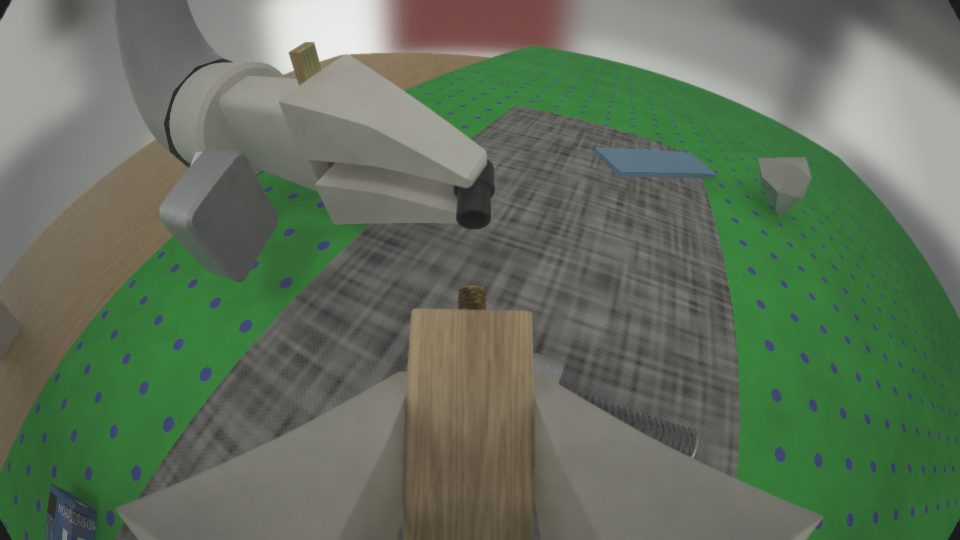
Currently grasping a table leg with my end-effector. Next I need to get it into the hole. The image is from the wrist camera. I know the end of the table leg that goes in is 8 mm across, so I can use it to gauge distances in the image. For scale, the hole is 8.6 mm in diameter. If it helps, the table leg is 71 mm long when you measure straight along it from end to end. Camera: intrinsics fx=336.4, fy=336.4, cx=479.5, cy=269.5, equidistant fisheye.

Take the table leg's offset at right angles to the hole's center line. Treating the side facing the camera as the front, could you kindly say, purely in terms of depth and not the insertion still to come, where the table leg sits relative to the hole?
In front of it

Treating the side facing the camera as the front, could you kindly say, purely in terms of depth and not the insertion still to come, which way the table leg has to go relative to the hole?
Toward the back

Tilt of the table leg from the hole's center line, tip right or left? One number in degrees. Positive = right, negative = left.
0
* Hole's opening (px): [473, 219]
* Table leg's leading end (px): [472, 291]
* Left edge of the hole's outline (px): [460, 219]
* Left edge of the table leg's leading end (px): [458, 290]
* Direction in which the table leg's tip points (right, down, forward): [0.01, -0.87, 0.49]
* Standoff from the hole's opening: 26.0 mm
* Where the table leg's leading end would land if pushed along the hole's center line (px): [473, 217]
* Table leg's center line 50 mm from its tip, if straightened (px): [470, 480]
